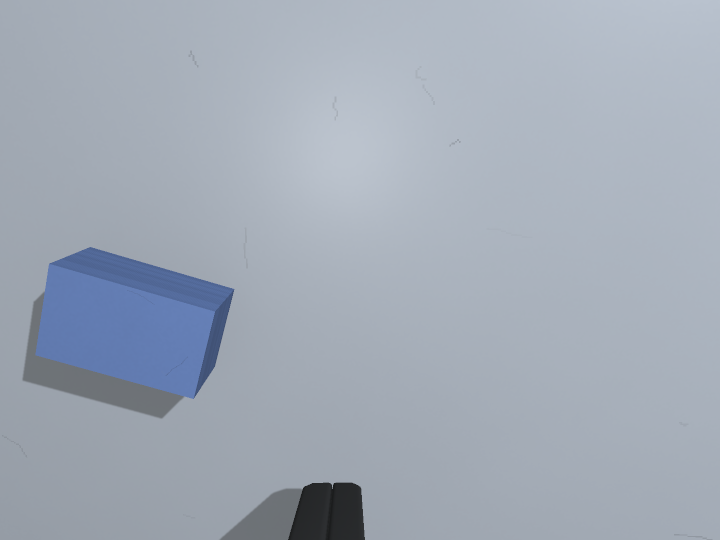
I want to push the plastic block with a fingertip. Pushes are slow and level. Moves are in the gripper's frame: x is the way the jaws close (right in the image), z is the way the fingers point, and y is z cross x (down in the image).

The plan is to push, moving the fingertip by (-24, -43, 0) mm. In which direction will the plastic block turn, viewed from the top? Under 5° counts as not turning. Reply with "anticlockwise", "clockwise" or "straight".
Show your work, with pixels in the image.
The push goes from (332, 490) to (211, 319).
In the image, it goes mostly up.
The center of mass is at (140, 320). Projected to the push's height, it's at (136, 323).
The push's line passes right of the center of mass.
Pushing up, right of the center of mass, turns it counterclockwise.
Answer: anticlockwise
